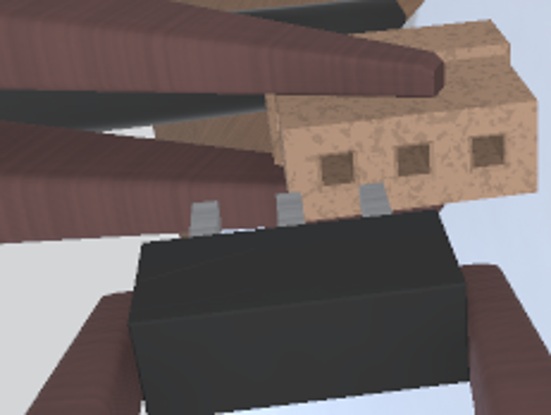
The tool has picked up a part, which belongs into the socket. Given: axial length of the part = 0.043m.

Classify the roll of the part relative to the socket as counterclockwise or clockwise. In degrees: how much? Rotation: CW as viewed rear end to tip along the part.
0°
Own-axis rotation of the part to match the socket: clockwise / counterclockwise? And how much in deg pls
0°
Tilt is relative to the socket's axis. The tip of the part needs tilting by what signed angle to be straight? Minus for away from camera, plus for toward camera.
+3°
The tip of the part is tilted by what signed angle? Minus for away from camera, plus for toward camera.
-3°
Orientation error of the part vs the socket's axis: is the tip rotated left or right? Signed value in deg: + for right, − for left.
1
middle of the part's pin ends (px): [289, 204]
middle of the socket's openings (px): [414, 162]
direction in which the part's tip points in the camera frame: [-0.13, -0.45, 0.88]
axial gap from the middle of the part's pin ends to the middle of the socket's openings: 11.1 mm
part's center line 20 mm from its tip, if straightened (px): [300, 269]
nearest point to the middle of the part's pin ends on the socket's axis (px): [427, 191]
